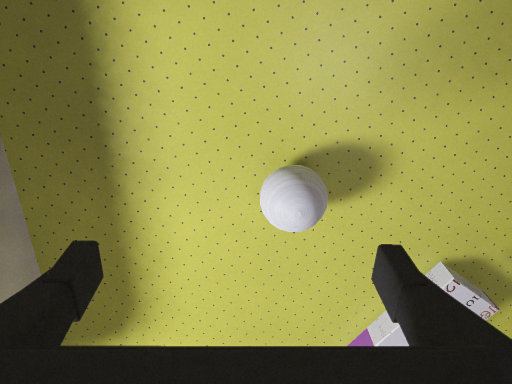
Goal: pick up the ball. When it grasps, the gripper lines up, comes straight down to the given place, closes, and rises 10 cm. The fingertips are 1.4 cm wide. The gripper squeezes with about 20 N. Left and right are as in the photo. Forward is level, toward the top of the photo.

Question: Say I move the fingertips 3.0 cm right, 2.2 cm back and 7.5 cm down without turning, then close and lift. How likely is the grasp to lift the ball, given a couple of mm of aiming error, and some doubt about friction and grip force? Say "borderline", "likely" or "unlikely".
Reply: unlikely

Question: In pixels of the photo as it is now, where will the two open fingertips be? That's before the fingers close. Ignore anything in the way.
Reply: (208, 213) and (379, 215)

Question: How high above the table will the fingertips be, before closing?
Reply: 3.8 cm

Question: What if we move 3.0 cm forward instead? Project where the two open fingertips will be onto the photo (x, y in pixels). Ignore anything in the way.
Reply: (85, 183) and (385, 189)

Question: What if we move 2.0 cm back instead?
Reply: (110, 303) and (367, 304)

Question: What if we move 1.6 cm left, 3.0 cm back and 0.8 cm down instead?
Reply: (82, 309) and (321, 310)
